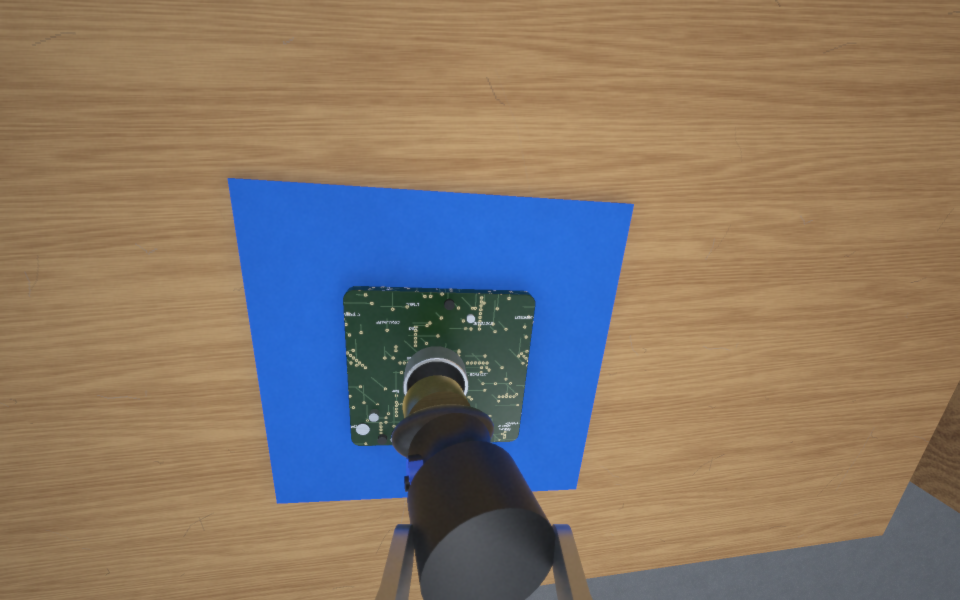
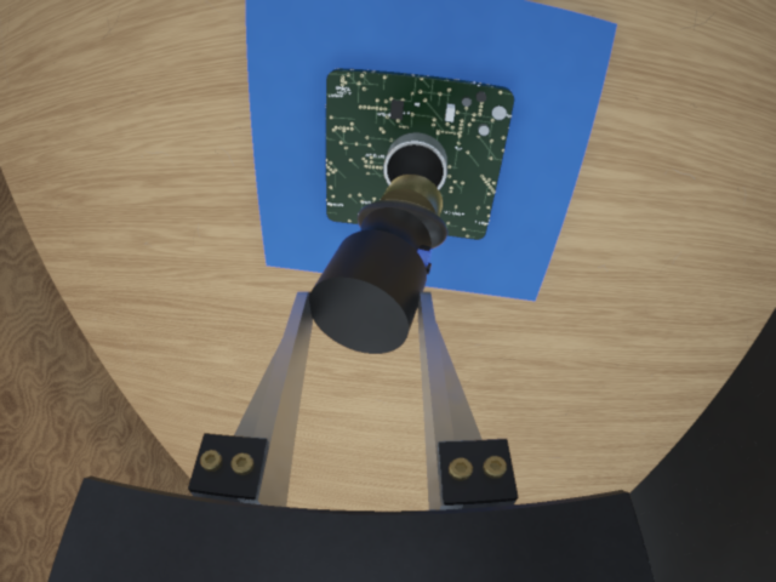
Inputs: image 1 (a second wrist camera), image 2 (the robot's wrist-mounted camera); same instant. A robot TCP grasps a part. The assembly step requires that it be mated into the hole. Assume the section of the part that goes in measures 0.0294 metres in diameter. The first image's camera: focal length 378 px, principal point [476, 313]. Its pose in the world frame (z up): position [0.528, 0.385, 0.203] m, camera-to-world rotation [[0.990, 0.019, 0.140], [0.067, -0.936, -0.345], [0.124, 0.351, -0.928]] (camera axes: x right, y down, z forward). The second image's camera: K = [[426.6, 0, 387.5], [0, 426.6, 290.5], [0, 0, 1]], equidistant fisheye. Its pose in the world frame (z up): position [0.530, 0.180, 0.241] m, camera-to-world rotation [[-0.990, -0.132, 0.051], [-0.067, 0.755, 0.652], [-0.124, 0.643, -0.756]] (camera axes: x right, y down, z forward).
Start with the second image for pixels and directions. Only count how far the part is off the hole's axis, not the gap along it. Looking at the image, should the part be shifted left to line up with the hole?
Yes

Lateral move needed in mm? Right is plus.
-2 mm

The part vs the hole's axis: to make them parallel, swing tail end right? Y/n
yes

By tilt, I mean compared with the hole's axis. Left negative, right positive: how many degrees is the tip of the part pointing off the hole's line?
9°

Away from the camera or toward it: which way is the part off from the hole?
away

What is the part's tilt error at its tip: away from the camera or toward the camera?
The tip is off by 4° toward the camera.

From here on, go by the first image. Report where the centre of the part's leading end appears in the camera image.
[433, 402]

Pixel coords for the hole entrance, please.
[436, 387]

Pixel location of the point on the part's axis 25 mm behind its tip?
[444, 433]

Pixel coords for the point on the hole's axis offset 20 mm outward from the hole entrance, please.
[437, 409]

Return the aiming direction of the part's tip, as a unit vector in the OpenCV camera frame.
[-0.29, -0.30, 0.91]

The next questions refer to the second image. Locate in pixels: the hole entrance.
[415, 171]

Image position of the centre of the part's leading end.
[414, 199]

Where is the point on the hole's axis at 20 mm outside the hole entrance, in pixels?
[412, 187]

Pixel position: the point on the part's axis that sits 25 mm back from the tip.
[401, 225]

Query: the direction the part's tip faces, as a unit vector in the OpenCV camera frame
[0.29, -0.65, 0.70]

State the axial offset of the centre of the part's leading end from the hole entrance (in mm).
22

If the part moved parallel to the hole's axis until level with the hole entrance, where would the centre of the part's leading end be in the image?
[417, 180]

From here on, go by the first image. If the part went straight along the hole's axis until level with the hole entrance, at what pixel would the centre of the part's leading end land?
[432, 378]
